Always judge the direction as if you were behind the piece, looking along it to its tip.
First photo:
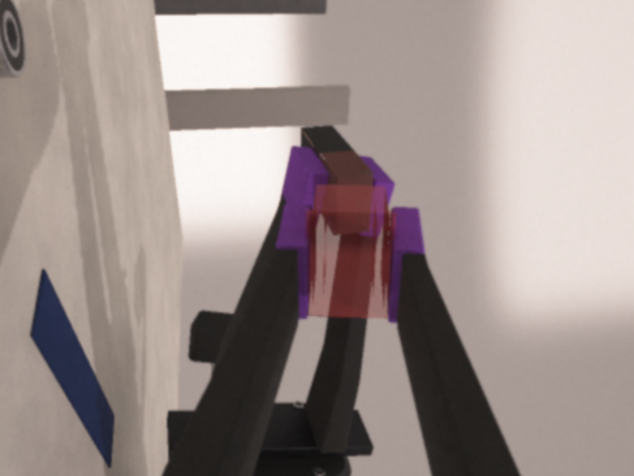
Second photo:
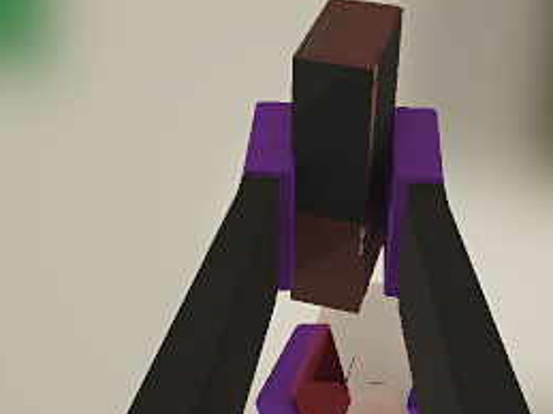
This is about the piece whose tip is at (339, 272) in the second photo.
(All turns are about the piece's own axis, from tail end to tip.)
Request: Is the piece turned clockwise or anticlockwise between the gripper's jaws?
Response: Clockwise
